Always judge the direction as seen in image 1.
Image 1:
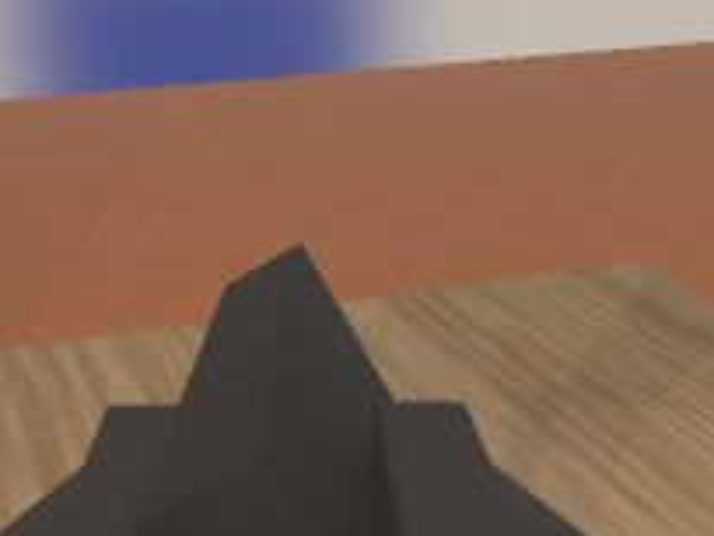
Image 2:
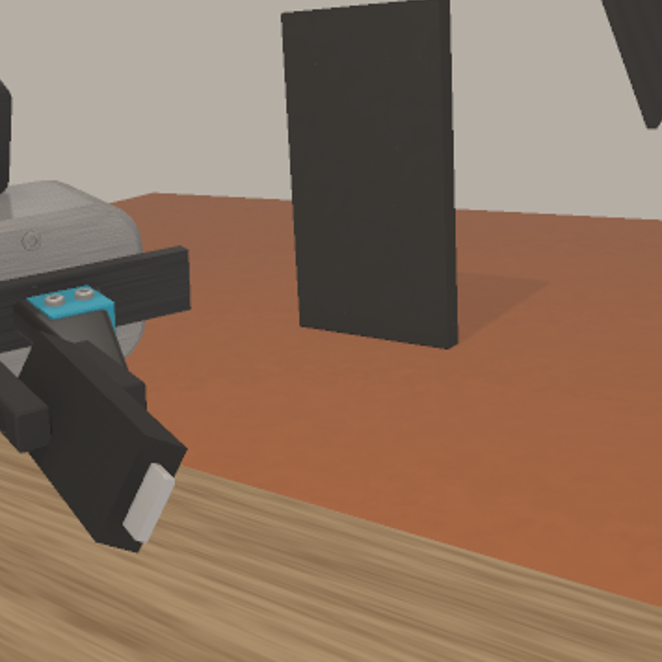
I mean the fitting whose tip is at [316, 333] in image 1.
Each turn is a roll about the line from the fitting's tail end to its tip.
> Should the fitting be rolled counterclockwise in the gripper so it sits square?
no
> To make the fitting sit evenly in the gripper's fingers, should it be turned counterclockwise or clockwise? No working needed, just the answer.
clockwise
